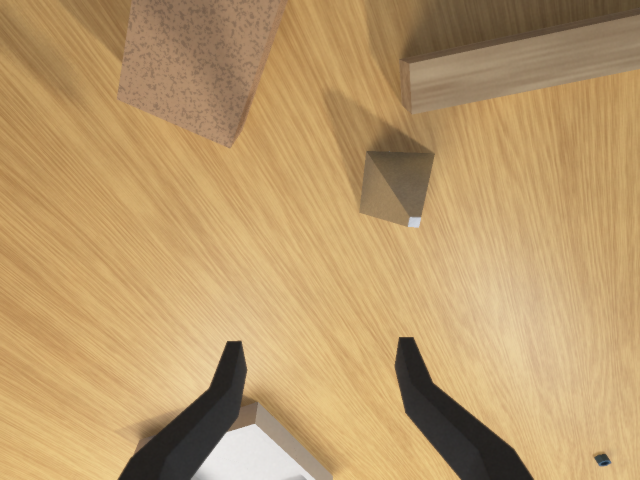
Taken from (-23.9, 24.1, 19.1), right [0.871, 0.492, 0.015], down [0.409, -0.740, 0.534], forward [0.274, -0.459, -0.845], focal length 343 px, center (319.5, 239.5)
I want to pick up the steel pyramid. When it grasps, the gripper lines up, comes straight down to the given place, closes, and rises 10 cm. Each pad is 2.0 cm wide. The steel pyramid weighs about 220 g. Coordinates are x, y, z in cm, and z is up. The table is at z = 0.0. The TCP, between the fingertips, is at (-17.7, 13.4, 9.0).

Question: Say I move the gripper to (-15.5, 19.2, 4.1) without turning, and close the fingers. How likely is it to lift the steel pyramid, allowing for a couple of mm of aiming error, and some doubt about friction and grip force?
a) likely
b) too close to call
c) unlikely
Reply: a

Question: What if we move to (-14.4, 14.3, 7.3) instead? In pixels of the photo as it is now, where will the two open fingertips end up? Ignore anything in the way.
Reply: (319, 338) and (453, 335)

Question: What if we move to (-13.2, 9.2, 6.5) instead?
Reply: (293, 387) and (406, 385)

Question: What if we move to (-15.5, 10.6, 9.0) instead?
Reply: (263, 403) and (398, 400)

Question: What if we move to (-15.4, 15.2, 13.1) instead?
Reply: (308, 446) and (507, 441)
